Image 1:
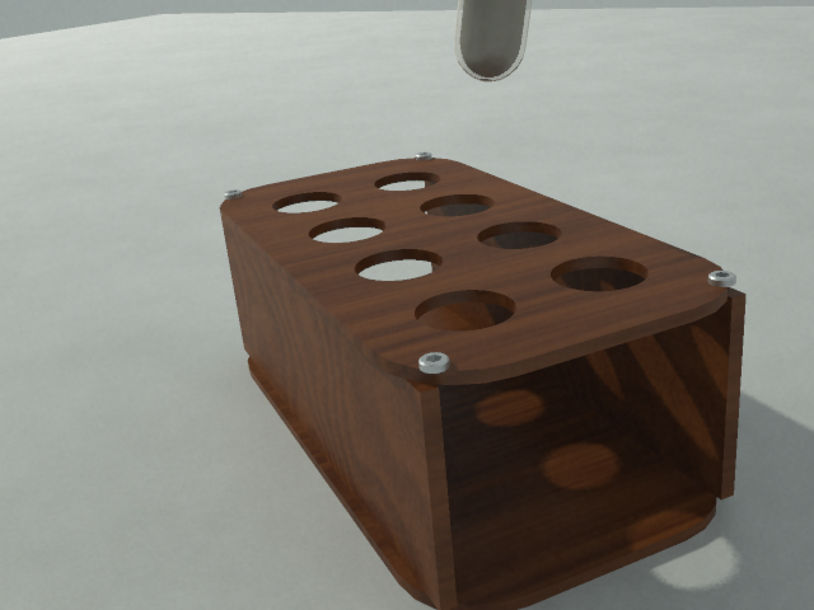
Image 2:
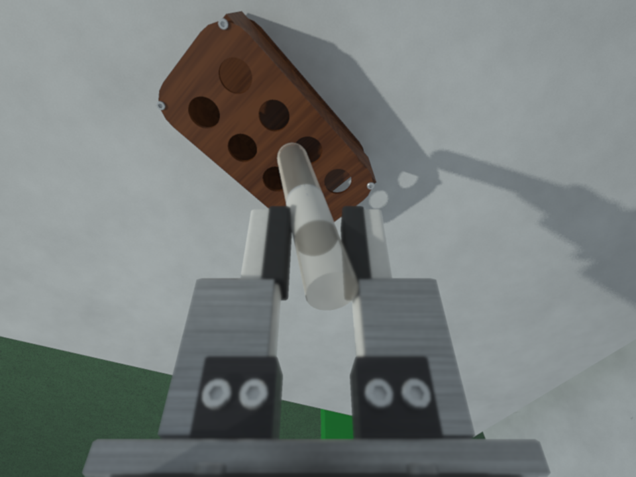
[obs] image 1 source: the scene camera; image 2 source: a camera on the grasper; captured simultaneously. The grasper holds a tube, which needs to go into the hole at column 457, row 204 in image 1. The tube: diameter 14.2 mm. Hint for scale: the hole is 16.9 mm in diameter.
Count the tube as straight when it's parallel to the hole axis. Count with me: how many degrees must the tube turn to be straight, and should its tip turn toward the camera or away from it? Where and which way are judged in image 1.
3 degrees, toward the camera.
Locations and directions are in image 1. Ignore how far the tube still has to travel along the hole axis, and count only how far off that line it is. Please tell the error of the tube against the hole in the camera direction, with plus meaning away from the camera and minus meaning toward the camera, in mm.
-11.6 mm
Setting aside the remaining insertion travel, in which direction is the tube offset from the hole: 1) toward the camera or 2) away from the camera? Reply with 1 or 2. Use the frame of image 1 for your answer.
1
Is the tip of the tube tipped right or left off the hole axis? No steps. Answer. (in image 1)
Left
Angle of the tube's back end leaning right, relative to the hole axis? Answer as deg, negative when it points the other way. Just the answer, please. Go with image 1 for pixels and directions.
10
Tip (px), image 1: (485, 80)
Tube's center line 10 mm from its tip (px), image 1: (491, 29)
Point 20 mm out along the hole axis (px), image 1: (450, 116)
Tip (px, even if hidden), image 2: (290, 152)
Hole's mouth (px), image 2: (274, 115)
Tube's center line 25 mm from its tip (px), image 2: (297, 175)
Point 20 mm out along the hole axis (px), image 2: (269, 127)
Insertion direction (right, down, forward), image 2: [0.00, -0.59, 0.80]
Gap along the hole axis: 2.90 cm
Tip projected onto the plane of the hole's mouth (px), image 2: (294, 132)
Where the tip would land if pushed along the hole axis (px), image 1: (493, 218)
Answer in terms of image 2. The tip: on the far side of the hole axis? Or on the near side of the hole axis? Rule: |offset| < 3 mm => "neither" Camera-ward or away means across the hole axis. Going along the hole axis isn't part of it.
Far side
